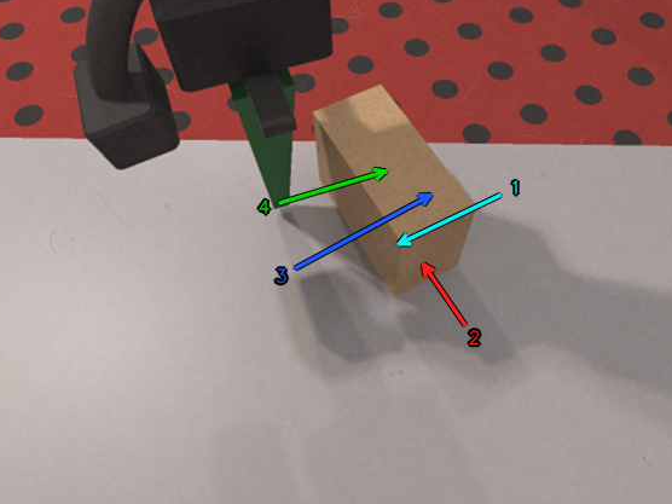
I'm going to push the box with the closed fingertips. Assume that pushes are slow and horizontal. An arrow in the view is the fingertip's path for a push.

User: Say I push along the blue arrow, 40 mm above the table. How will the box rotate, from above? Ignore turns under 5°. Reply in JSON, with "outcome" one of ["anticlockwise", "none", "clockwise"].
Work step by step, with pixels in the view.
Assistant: The push goes from (295, 268) to (430, 195).
In the view, it goes mostly right.
The center of mass is at (387, 191). Projected to the push's height, it's at (388, 179).
The push's line passes below the center of mass.
Pushing right, below the center of mass, turns it counterclockwise.
Answer: {"outcome": "anticlockwise"}
